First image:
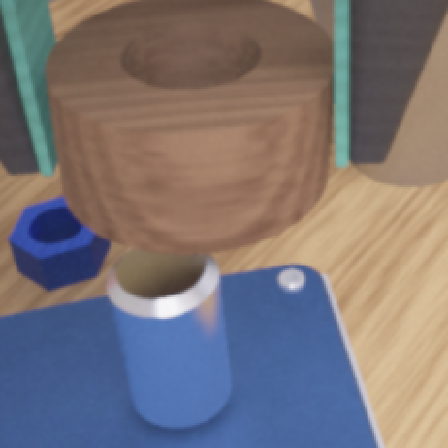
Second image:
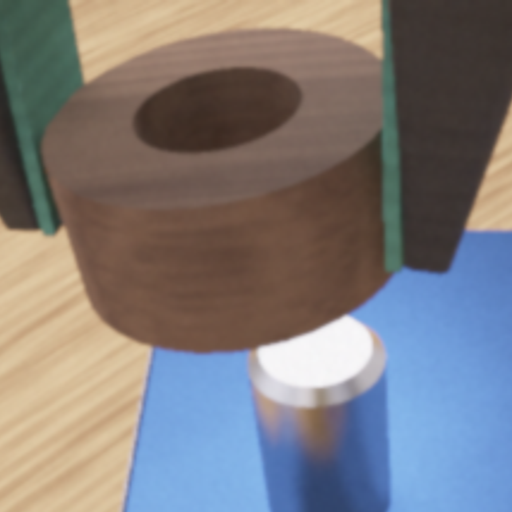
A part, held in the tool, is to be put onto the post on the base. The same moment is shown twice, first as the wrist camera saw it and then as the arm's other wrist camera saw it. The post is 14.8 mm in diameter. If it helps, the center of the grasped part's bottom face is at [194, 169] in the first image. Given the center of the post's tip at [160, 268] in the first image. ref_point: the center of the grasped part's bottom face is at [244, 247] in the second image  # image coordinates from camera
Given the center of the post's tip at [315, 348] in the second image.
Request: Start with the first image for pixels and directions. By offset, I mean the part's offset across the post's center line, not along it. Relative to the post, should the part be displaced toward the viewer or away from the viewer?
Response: Toward the viewer
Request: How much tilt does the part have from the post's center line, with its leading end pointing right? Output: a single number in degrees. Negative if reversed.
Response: -3
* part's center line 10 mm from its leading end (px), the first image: [192, 100]
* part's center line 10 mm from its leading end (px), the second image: [227, 163]
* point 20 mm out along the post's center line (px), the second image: [301, 193]
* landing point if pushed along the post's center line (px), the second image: [259, 355]
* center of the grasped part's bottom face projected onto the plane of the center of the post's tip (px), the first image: [204, 256]
